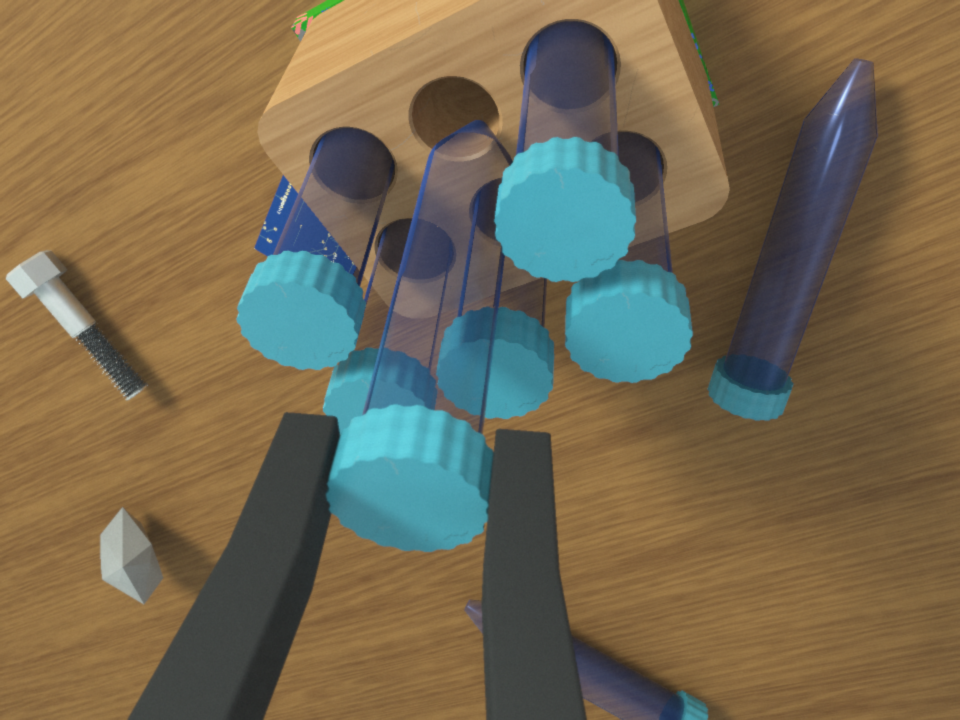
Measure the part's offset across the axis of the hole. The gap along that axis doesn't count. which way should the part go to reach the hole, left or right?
left
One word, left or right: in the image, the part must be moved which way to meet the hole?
left
